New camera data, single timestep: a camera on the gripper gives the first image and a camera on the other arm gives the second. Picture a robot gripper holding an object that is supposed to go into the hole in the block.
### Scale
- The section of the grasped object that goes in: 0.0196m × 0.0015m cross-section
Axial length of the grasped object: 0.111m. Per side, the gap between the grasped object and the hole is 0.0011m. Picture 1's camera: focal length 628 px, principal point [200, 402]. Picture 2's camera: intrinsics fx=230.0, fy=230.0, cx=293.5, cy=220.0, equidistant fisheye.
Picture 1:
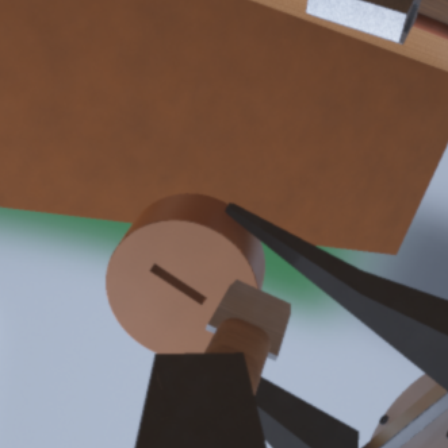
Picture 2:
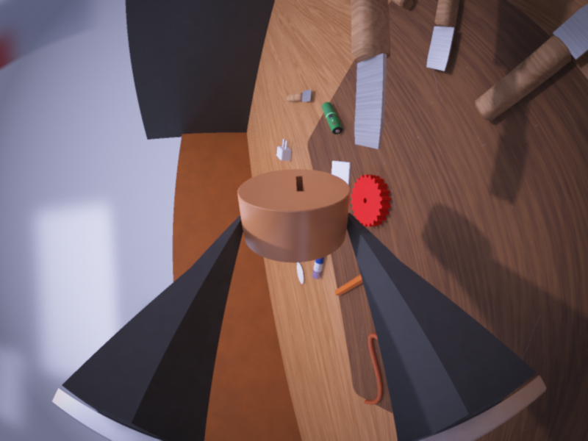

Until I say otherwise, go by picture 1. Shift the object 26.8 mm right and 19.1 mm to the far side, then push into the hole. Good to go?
No. That move goes the wrong way. Tilt the object's tail end 5 degrees right and 5 degrees to the far side, pivoting on its tip. Twist it 13 degrees clockwise, as seen from its tail end. Move the object 26.8 mm left and 19.1 mm to the far side. Then push it straight in.

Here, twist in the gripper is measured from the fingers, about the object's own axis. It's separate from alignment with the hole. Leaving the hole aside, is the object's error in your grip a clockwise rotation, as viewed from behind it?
Yes

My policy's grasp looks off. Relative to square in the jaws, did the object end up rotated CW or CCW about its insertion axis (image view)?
CW
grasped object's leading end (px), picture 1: [263, 292]
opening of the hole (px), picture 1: [178, 284]
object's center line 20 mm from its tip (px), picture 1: [252, 317]
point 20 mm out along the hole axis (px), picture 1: [166, 312]
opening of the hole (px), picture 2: [299, 183]
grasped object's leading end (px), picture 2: [366, 146]
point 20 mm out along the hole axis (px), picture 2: [299, 143]
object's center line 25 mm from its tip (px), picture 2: [370, 85]
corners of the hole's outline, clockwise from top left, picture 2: [295, 176], [302, 176], [304, 191], [296, 191]
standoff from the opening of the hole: 23.0 mm
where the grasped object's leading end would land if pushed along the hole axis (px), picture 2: [361, 198]
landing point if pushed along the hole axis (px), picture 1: [269, 260]

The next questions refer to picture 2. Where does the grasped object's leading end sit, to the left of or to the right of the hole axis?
right

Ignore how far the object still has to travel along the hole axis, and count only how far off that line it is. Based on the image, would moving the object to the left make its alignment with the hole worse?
No

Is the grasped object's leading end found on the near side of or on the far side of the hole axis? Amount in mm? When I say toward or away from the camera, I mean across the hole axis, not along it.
15.4 mm to the near side
